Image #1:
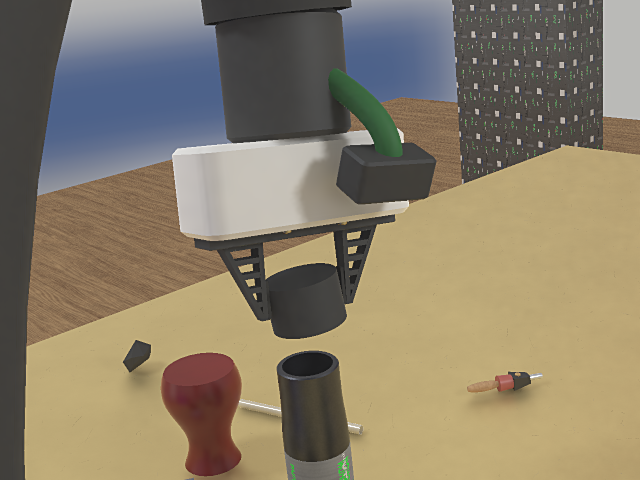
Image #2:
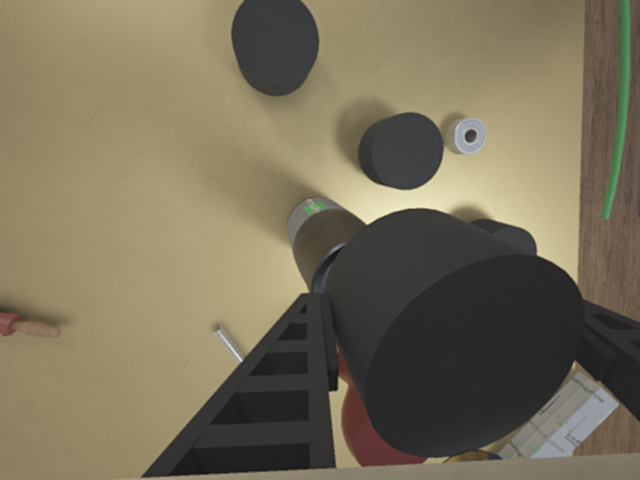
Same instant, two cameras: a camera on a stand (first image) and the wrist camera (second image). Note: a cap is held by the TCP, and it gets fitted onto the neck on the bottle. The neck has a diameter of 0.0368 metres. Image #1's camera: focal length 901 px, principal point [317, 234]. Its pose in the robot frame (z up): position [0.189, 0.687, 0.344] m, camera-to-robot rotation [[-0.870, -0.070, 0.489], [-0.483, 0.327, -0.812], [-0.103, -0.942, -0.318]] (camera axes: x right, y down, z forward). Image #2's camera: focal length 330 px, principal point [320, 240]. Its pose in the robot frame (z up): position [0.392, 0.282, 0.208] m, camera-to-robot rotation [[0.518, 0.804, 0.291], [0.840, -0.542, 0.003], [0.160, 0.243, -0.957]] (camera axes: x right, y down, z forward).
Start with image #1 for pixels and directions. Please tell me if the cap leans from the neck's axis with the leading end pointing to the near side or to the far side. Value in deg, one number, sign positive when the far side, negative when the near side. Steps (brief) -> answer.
If it were straight, the cap would be seen about 66° from end-on
It's seen about 70° from end-on
Its tail end leans 70 - 66 = 4° to the far side, so its leading end points to the near side
Final answer: -4
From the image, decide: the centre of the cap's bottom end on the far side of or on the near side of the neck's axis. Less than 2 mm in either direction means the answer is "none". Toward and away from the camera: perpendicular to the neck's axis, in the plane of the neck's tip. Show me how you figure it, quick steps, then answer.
Image #1: leading end at [310, 323], neck at [307, 364]
Image #2: leading end at [405, 289], neck at [363, 289]
Let g be the gap along the axis, d the offset away from image #1's camera, and s the offset to the right in image #1
s ≈ 4.3 mm
In image #1 it looks 22.3 mm out along the axis: 0.89 g + 0.45 d = 22.3
In image #2 it looks 8.4 mm across the axis (right is positive): -0.88 d - 0.48 s = 8.4
Solving: g = 31.1 mm, d = -11.9 mm
Final answer: near side
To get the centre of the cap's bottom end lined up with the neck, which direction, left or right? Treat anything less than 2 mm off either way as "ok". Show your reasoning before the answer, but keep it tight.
Leading end at [310, 323], neck at [307, 364]
Gap along the axis ≈ 30.9 mm
Pushed straight on, it lands at [315, 372]
Its miss has a component of 7.4 px right
Scale that way ≈ 1.73 px/mm
Offset = 7.4 / 1.73 = 4.3 mm
Final answer: left
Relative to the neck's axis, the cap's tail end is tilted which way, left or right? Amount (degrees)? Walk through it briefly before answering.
Leading end at [310, 323]
20 mm back along its center line: [302, 290]
If it were straight, that would be at [306, 290]
The difference has a component of 4.0 px left
At about 1.8 px/mm, that's 4.0 / 1.8 = 2.2 mm
Its tail end leans asin(2.2 / 20) = 6° that way, so its leading end points right
Final answer: 6° left
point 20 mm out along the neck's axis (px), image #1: [303, 333]
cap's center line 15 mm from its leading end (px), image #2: [438, 323]
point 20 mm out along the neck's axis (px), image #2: [382, 315]
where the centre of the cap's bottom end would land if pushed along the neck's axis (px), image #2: [368, 254]
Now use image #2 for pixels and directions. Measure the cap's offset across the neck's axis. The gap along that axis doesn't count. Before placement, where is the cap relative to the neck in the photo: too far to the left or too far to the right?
It's too far to the right.
